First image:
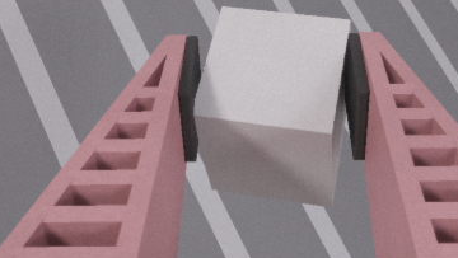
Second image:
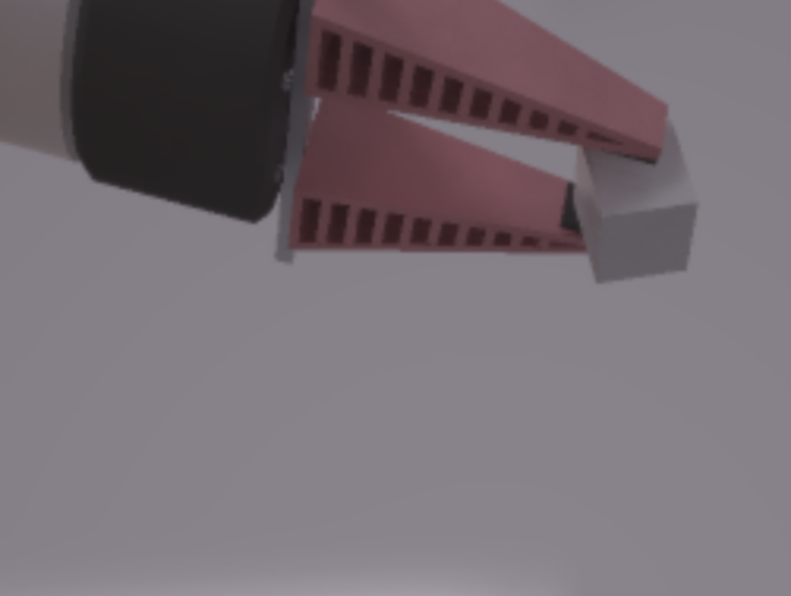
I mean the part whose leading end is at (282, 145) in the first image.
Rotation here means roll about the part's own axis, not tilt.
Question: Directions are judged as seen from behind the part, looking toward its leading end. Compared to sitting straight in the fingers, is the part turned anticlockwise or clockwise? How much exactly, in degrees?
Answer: 11° clockwise

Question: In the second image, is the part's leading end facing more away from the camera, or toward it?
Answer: toward
